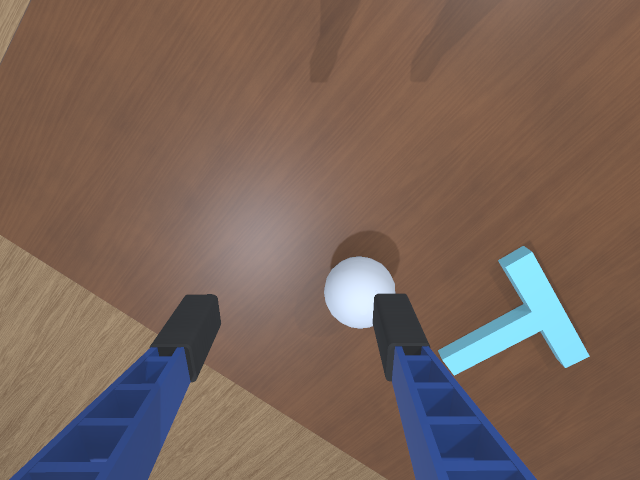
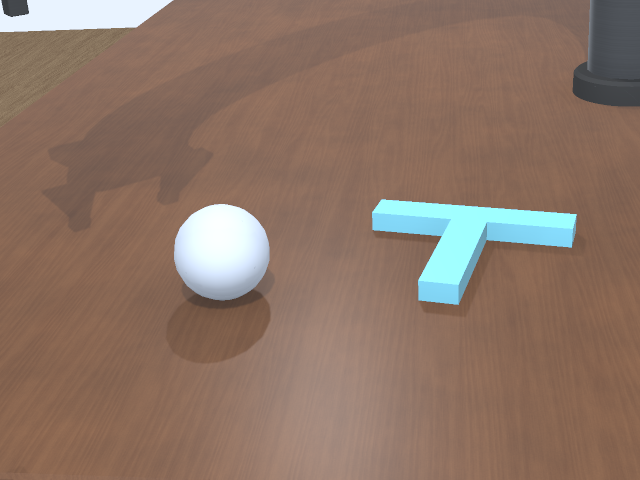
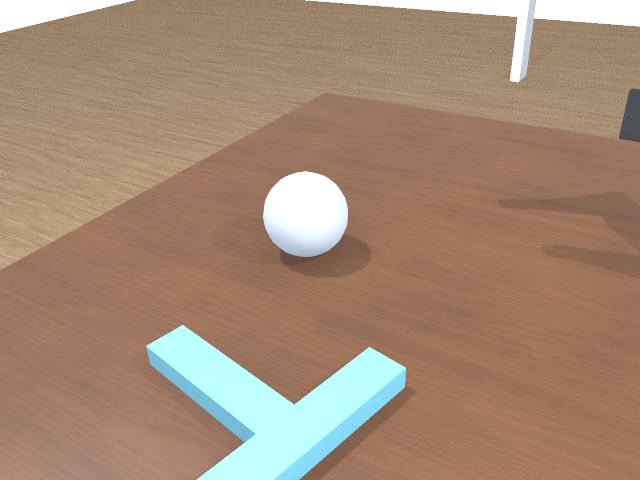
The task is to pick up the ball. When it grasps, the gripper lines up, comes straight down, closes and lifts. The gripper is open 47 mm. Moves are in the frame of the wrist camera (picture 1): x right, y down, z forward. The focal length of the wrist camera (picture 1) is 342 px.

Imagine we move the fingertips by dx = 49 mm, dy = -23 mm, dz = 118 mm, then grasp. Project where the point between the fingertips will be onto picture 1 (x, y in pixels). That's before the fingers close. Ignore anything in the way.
(384, 237)

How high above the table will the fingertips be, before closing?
39 mm

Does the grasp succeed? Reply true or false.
false

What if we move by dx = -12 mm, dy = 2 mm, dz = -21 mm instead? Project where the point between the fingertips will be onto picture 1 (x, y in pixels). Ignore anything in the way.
(240, 333)

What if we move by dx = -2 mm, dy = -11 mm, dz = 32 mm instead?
(296, 265)
